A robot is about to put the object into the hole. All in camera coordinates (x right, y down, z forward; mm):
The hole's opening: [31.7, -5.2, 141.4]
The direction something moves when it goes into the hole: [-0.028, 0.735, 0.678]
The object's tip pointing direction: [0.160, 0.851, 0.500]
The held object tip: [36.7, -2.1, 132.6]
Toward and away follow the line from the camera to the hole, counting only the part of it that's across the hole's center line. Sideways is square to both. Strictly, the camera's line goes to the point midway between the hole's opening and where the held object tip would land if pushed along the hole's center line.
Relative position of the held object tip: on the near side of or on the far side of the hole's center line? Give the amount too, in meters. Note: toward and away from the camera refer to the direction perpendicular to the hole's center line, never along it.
near side, 0.006 m
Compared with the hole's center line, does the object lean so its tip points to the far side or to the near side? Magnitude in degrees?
near side, 8°
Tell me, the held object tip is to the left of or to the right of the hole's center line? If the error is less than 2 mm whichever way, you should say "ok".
right
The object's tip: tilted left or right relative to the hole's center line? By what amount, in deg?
right, 14°
